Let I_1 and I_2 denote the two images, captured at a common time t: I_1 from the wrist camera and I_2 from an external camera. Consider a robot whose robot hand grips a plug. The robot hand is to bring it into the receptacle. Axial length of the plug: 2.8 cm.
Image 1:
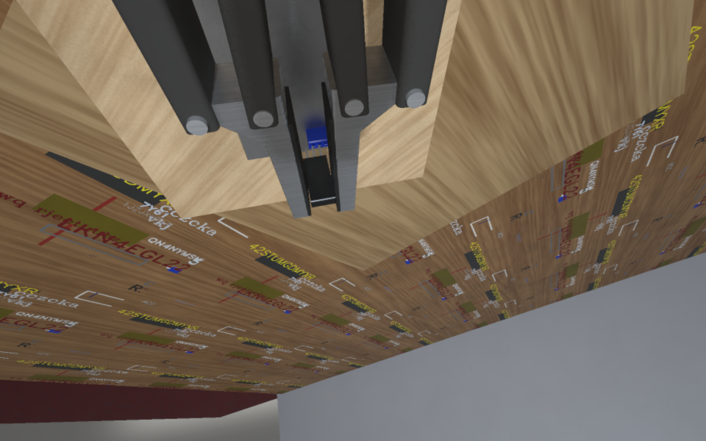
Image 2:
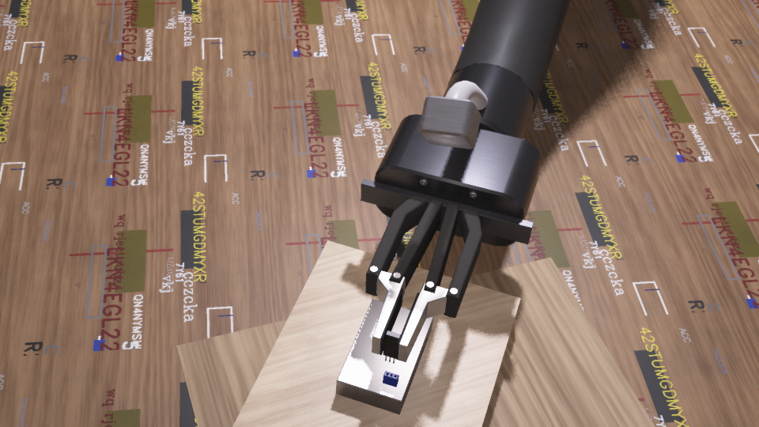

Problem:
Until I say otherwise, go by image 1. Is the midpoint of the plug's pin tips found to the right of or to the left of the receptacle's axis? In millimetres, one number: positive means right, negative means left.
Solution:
-3

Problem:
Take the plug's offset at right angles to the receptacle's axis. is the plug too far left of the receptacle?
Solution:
yes

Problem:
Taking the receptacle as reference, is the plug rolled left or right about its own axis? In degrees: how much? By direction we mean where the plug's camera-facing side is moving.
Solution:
0°

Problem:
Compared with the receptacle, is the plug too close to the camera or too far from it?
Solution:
Too close

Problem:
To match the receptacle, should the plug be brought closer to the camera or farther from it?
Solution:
Farther

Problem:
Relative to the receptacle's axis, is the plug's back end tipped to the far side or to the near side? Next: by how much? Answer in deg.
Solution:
0°
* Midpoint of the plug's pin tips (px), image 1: [312, 146]
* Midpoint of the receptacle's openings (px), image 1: [319, 144]
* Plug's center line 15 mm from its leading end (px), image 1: [318, 175]
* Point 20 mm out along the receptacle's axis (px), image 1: [327, 180]
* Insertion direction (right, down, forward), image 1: [-0.20, -0.80, 0.56]
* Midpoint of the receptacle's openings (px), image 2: [391, 375]
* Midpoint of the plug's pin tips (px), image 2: [389, 361]
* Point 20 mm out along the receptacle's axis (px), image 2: [394, 355]
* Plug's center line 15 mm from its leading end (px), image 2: [391, 347]
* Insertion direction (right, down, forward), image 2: [-0.07, 0.69, 0.72]
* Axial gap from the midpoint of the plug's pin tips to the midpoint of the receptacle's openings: 6 mm
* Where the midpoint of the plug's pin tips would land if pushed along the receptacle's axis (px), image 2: [388, 367]
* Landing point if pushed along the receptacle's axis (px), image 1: [310, 136]
